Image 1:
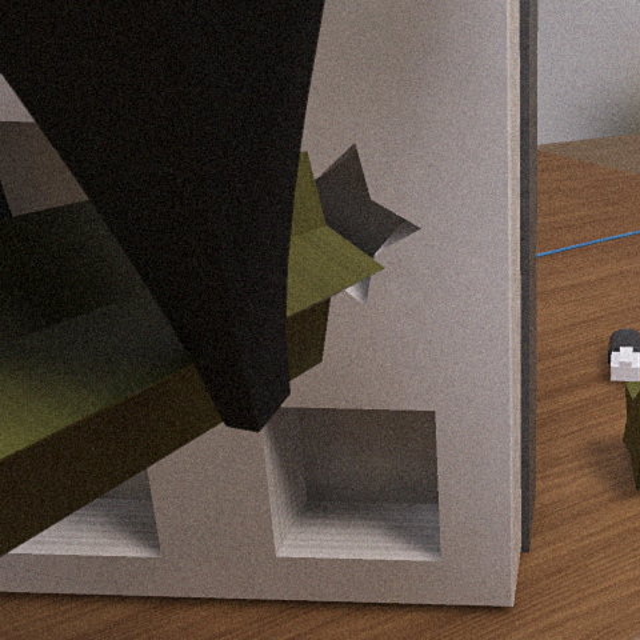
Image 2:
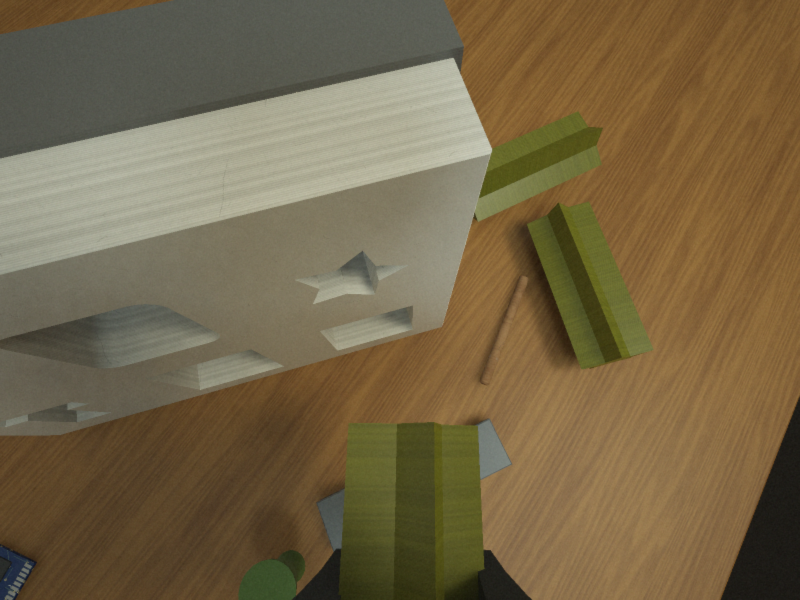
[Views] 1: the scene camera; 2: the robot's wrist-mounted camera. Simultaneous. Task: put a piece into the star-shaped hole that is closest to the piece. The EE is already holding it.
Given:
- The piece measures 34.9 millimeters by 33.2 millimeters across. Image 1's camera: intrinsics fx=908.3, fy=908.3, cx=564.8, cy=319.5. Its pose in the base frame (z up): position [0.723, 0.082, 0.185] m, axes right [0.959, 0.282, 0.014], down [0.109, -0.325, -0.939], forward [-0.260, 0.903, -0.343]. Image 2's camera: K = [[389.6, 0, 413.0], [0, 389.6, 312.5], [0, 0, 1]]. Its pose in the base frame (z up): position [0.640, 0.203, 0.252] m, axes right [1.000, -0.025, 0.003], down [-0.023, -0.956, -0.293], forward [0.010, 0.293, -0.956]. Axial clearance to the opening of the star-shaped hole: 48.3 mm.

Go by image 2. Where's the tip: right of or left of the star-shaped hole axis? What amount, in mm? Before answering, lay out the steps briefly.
Tip at (409, 425), star-shaped hole at (351, 280)
Gap along the axis ≈ 48.3 mm
Pushed straight in, it lands at (365, 266)
Its miss has a component of 17.2 px right
Scale that way ≈ 3.22 px/mm
Offset = 17.2 / 3.22 = 5.3 mm
Answer: 5.3 mm right
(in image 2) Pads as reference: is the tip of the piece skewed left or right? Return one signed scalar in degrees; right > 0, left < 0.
0
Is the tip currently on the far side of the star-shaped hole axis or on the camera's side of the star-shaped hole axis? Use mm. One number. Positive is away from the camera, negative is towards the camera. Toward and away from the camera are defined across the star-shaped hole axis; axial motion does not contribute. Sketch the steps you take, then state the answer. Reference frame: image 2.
Image 2: tip at (409, 425), star-shaped hole at (351, 280)
Image 1: tip at (284, 256), star-shaped hole at (333, 226)
Let g be the gap along the axis, d the offset away from image 2's camera, and s the offset to the right in image 2
s ≈ 5.4 mm
In image 2 it looks 41.4 mm out along the axis: 0.92 g + 0.39 d - 0.01 s = 41.4
In image 1 it looks -1.7 mm across the axis (down is positive): 0.73 d + 0.69 s = -1.7
Solving: g = 48.2 mm, d = -7.4 mm
Answer: -7.4
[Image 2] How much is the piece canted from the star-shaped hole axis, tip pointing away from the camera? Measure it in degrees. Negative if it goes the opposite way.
1
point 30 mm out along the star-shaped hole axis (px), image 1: (289, 266)
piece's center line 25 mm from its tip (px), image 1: (177, 299)
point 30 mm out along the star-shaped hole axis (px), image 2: (375, 370)
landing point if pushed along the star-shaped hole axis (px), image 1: (356, 193)
